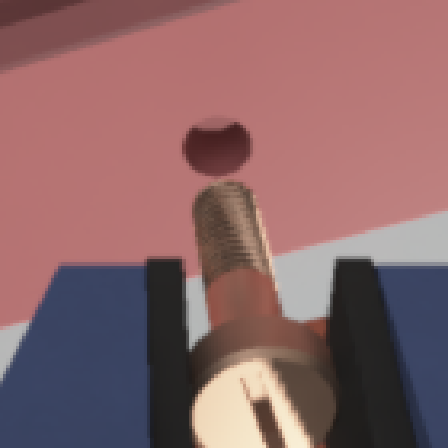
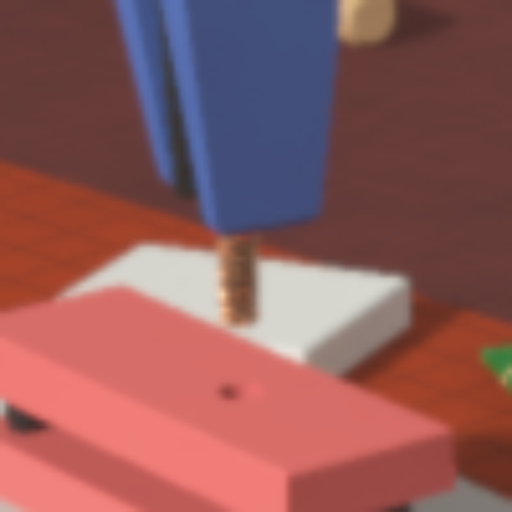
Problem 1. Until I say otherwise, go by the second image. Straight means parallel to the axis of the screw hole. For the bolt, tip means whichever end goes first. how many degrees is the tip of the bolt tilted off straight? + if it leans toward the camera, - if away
-2°
